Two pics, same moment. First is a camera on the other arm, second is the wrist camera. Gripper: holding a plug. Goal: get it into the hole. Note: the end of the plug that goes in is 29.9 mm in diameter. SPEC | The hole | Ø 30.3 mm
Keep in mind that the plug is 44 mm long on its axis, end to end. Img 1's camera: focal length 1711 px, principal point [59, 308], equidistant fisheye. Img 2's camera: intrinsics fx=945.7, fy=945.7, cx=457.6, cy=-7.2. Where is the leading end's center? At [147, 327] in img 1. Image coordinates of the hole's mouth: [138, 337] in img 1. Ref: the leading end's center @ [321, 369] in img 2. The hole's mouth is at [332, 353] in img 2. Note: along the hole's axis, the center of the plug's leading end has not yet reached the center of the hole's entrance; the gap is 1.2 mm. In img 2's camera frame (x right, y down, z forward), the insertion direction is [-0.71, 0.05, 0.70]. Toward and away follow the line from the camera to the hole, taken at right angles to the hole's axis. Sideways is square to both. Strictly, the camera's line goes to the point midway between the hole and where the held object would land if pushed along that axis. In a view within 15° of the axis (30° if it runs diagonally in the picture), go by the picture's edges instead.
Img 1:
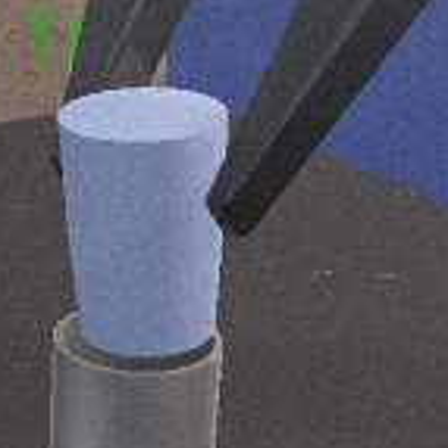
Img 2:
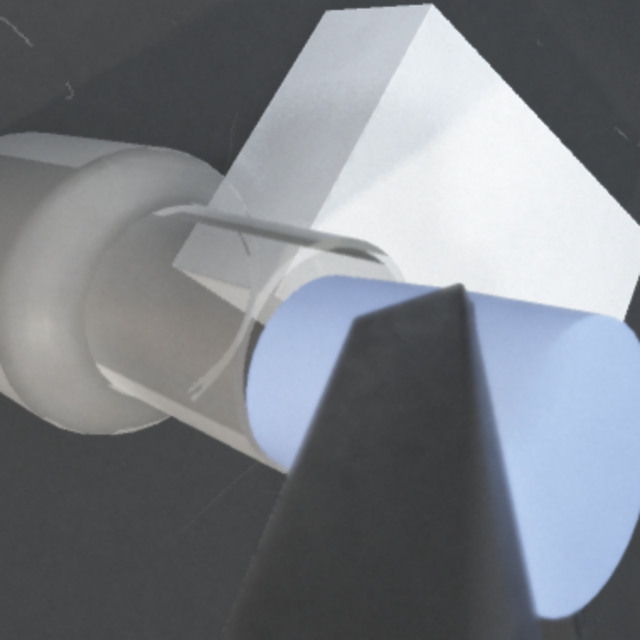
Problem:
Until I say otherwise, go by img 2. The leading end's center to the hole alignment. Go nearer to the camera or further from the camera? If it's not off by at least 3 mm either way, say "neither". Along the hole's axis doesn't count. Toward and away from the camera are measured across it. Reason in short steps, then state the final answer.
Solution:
Img 2: leading end at [321, 369], hole at [332, 353]
Img 1: leading end at [147, 327], hole at [138, 337]
Let g be the gap along the axis, d the offset away from img 2's camera, and s the offset downward in img 2
s ≈ 2.4 mm
In img 2 it looks -0.8 mm out along the axis: 0.66 g + 0.75 d - 0.01 s = -0.8
In img 1 it looks 2.2 mm out along the axis: 0.91 g - 0.04 d + 0.42 s = 2.2
Solving: g = 1.2 mm, d = -2.1 mm
Answer: neither

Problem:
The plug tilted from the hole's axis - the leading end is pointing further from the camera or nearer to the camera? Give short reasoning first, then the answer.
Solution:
If it were straight, the plug would be seen about 41° from end-on
It's seen about 45° from end-on
Its tail end leans 45 - 41 = 4° further from the camera, so its leading end points nearer to the camera
Answer: Nearer
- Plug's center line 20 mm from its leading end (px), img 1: [145, 233]
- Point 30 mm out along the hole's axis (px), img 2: [482, 405]
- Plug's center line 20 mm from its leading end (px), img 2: [425, 404]
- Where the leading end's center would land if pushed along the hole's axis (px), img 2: [316, 367]
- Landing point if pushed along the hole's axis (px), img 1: [147, 332]

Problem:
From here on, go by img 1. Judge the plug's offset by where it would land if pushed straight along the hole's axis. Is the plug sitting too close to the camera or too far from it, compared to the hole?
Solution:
Too far
